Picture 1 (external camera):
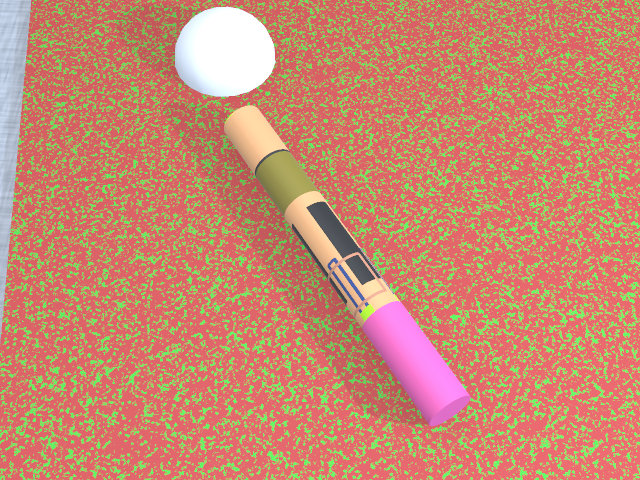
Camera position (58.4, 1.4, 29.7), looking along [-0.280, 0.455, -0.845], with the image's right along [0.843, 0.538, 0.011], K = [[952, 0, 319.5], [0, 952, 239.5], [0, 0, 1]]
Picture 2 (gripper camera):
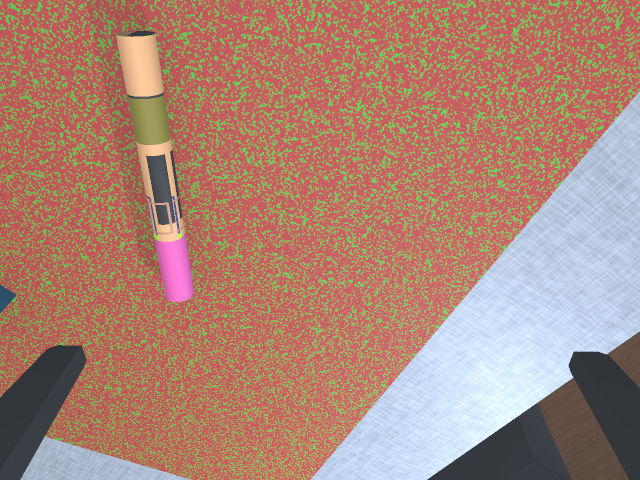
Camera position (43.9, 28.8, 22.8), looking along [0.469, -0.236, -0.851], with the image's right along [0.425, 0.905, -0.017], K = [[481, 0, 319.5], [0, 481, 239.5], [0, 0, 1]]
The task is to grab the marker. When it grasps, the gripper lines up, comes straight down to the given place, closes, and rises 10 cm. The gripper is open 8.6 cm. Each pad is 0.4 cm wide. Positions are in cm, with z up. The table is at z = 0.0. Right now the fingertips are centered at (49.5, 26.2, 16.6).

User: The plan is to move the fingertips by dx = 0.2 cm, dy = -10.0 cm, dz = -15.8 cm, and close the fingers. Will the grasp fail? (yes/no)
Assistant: no

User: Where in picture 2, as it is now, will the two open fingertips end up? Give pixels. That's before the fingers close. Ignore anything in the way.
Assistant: (66, 188) and (235, 189)

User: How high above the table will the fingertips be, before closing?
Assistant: 0.8 cm

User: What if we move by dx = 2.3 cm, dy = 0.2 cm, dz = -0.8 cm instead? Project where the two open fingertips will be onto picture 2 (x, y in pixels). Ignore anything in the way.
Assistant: (177, 395) and (583, 400)

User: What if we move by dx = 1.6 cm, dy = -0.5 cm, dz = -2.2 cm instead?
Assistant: (152, 336) and (519, 340)

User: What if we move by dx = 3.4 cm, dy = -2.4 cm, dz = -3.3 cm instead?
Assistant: (145, 372) and (451, 376)

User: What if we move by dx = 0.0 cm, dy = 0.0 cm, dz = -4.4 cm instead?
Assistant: (158, 228) and (496, 231)

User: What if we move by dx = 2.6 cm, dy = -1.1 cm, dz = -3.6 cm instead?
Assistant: (172, 331) and (489, 335)
